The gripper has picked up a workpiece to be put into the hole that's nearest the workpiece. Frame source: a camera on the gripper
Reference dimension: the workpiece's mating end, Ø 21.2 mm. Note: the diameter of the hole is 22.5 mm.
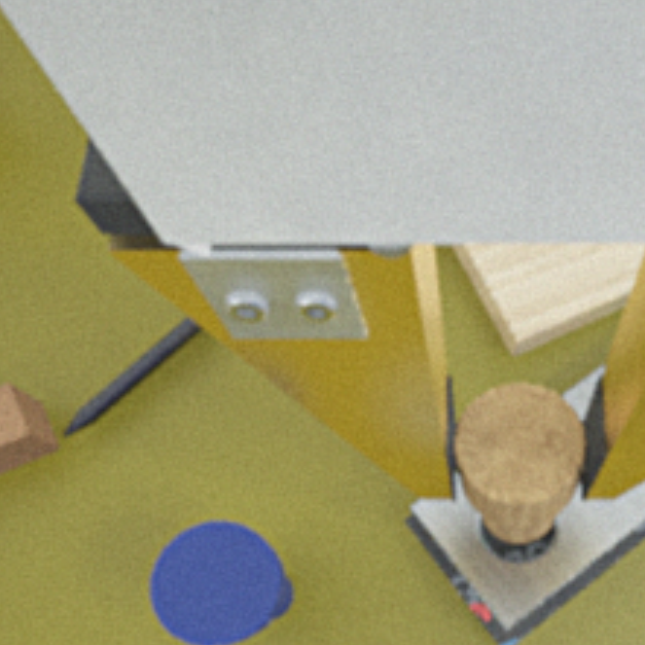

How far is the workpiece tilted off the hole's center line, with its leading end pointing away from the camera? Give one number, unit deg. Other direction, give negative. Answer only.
-2
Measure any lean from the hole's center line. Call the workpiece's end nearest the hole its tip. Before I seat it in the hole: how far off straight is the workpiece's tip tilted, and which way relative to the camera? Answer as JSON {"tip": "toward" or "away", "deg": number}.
{"tip": "toward", "deg": 2}
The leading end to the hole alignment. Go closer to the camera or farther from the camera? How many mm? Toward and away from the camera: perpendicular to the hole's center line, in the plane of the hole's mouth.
Closer, 1.7 mm
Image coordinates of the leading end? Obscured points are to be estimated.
(518,509)
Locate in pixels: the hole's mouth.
(518,522)
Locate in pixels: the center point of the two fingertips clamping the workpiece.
(518,468)
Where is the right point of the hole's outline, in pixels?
(556,526)
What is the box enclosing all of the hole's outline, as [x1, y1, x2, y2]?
[480, 486, 556, 559]
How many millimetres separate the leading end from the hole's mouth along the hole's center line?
Hard to tell from this far: about 0 to 13 mm. A closer look would help.
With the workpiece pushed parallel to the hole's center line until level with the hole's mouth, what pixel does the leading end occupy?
(517,516)
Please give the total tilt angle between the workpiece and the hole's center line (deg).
3°
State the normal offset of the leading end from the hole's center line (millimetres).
1.8 mm
